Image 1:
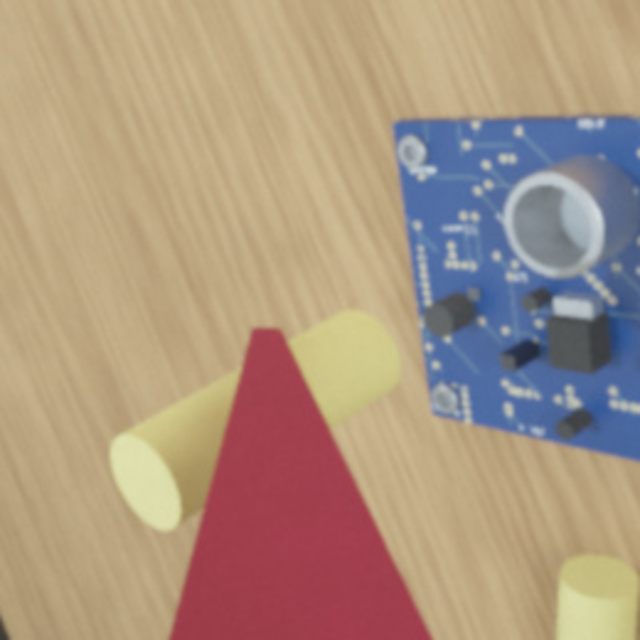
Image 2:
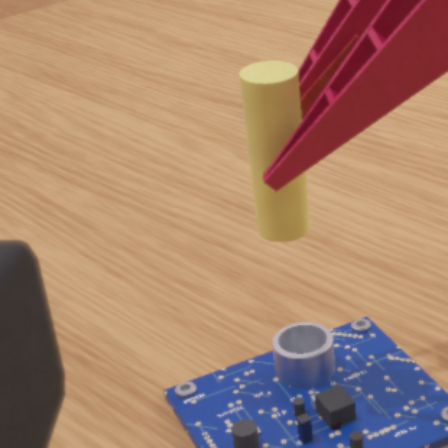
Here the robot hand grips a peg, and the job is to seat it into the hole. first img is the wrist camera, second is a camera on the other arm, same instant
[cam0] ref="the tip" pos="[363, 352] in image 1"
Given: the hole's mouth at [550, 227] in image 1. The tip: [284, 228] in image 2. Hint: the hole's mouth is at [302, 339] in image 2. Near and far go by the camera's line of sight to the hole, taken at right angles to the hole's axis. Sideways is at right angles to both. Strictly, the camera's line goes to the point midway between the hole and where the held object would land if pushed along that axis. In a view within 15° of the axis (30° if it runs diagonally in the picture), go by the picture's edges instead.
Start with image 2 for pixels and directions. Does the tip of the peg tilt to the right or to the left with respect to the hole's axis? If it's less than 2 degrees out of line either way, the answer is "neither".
neither
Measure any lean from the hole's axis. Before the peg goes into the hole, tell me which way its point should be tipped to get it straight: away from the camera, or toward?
Toward
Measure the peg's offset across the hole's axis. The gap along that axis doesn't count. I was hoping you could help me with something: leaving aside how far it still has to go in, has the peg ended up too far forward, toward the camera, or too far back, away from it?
forward
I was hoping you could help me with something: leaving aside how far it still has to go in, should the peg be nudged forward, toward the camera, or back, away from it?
back
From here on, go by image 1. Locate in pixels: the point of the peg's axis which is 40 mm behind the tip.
[169, 467]
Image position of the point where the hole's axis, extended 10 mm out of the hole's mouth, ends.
[516, 245]
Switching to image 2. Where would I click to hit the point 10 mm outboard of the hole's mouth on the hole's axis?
[300, 312]
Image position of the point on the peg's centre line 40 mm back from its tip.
[270, 89]
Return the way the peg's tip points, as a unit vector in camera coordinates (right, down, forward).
[0.03, 0.81, 0.59]
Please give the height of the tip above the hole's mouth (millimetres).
43.5 mm
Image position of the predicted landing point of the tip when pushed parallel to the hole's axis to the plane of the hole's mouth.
[296, 356]
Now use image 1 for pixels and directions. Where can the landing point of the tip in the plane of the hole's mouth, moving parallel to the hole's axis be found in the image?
[527, 262]
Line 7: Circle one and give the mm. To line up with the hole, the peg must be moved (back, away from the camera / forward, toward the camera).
Forward, toward the camera, 7.9 mm
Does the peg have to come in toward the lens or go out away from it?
in
